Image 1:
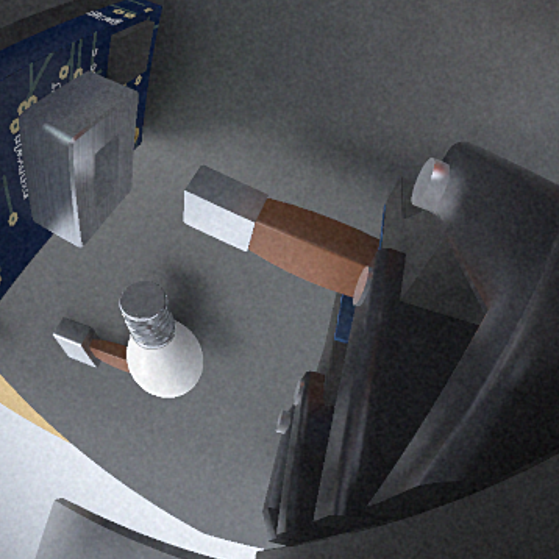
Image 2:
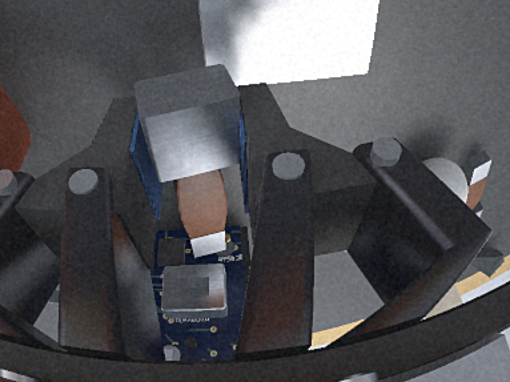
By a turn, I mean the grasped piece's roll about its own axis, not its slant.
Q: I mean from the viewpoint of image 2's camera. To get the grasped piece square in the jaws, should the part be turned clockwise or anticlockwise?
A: Clockwise
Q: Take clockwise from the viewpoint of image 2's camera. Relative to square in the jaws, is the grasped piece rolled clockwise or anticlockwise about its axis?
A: Anticlockwise
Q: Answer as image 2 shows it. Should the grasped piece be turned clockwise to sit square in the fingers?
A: Yes
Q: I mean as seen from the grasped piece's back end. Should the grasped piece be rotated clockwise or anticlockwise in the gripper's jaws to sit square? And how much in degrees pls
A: Clockwise, 13.0 degrees
